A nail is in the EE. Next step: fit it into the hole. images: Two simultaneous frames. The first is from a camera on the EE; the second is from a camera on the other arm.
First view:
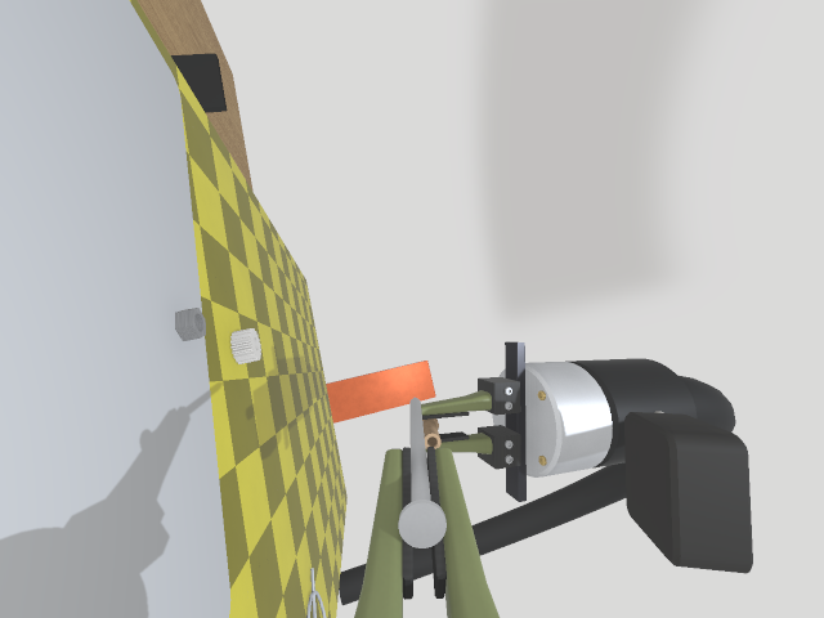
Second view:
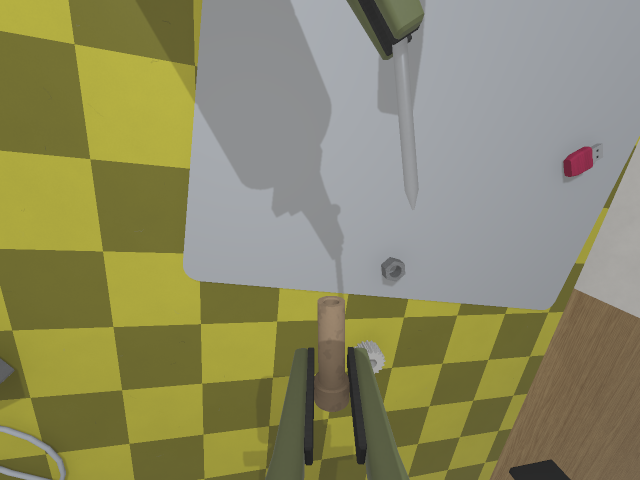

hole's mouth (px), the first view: [432, 442]
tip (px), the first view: [414, 397]
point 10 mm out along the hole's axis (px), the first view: [434, 450]
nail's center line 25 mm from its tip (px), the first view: [416, 424]
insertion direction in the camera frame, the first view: [-0.02, 0.05, 1.00]
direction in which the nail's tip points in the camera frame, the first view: [-0.02, -0.08, 1.00]
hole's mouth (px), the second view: [331, 301]
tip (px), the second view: [413, 210]
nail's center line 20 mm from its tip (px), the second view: [407, 143]
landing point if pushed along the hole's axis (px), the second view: [409, 289]
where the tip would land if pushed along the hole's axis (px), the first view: [413, 386]
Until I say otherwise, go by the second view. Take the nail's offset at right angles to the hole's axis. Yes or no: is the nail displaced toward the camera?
No
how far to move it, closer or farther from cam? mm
closer, 13.8 mm
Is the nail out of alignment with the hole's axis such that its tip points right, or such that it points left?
right
